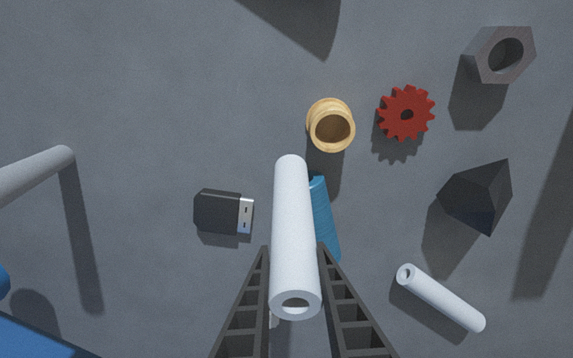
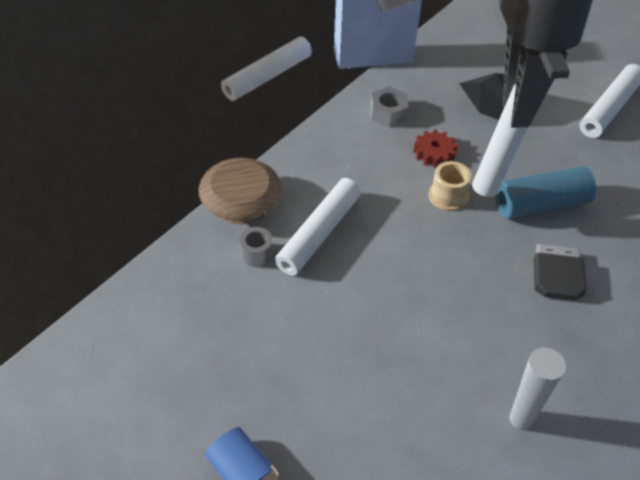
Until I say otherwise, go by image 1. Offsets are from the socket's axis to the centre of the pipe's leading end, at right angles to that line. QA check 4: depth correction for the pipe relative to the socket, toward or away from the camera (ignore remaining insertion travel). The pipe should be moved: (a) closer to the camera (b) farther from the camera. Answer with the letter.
a

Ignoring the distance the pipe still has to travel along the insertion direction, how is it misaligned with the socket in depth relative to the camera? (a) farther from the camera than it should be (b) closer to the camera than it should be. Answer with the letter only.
a

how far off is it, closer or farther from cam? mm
farther, 16 mm

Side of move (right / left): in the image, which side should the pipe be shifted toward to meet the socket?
Right

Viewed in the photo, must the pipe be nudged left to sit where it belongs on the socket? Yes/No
No

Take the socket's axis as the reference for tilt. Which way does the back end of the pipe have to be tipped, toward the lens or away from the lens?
Toward the lens

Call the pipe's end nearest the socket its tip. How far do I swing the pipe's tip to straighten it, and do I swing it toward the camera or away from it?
8.4°, away from the camera
